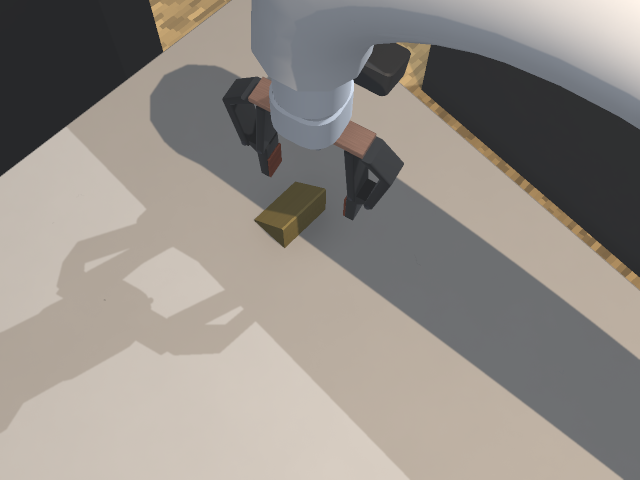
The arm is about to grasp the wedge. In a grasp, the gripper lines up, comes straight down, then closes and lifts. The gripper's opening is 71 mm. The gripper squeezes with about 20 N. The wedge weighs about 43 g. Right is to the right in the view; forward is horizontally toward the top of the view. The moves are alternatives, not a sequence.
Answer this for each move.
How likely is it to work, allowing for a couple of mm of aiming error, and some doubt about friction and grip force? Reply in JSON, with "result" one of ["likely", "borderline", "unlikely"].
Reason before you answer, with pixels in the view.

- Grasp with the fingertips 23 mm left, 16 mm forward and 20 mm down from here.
Open fingertips: [251, 162] and [320, 198]
Their height above the table: 25 mm
Way in: a finger hits the wedge at [320, 192].
Answer: {"result": "unlikely"}

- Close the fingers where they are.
Open fingertips: [276, 169] and [348, 206]
Their height above the table: 45 mm
Way in: clear.
Between the pads: nothing. They close 3 mm short of it.
Answer: {"result": "unlikely"}
